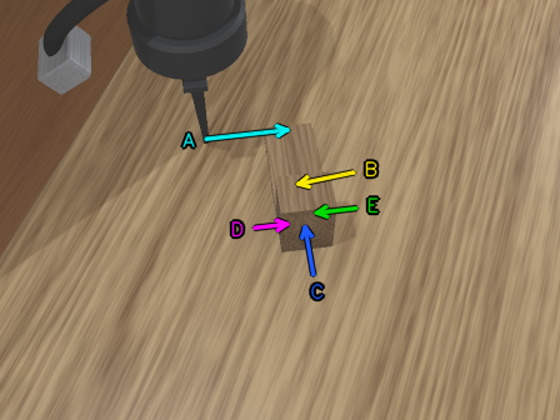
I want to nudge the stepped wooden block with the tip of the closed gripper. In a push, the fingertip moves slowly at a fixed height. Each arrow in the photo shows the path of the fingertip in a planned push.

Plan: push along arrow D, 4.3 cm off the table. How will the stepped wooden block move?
It slides, and turns counterclockwise by about 5° (seen from above).
